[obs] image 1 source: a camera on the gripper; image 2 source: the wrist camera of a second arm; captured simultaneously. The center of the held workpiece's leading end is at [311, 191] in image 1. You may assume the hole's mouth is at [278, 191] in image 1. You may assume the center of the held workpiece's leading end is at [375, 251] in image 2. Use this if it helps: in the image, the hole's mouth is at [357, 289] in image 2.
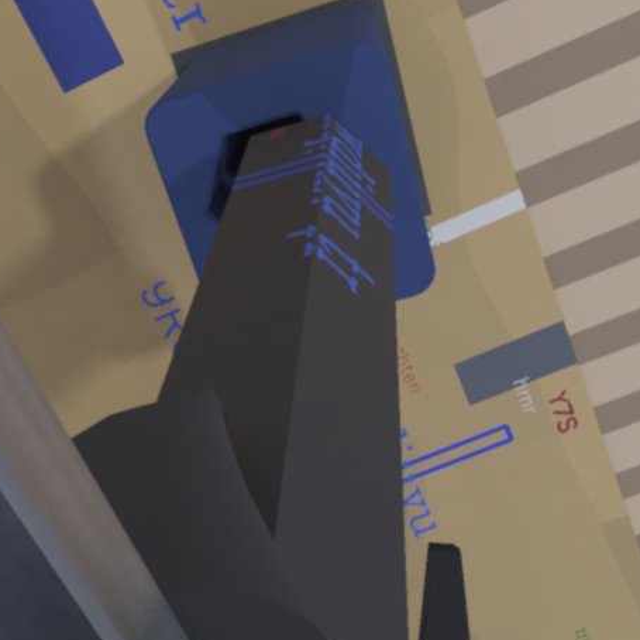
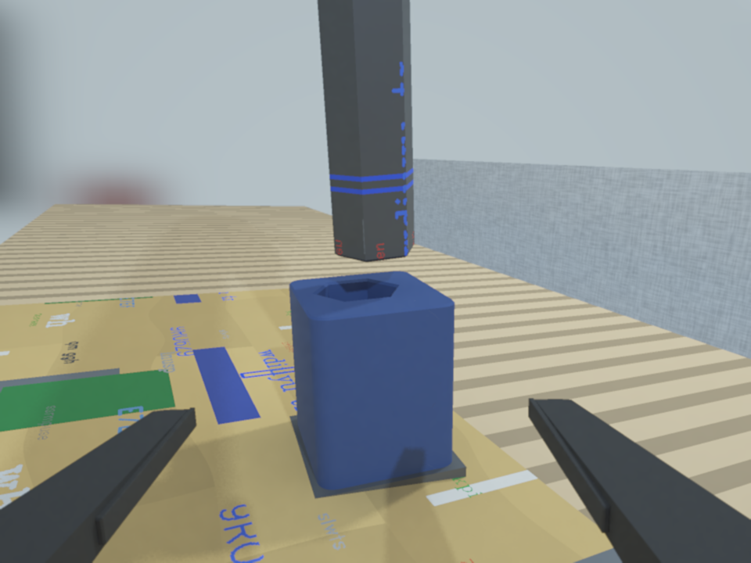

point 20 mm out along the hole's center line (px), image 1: [272, 217]
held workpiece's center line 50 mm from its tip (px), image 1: [294, 299]
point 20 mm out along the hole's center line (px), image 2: [355, 239]
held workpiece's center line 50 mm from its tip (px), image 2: [369, 121]
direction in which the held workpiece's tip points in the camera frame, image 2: [0.04, 0.95, 0.32]
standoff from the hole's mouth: 14.5 mm
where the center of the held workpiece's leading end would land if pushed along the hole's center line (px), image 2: [376, 286]
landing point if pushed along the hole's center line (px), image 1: [313, 173]
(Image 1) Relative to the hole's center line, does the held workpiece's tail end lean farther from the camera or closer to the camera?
farther
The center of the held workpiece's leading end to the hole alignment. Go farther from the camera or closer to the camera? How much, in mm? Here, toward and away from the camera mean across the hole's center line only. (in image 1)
farther, 5.3 mm
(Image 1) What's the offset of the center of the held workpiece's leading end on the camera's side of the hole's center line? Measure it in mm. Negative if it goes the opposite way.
5.3
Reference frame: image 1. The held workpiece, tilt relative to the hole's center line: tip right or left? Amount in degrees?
0 deg
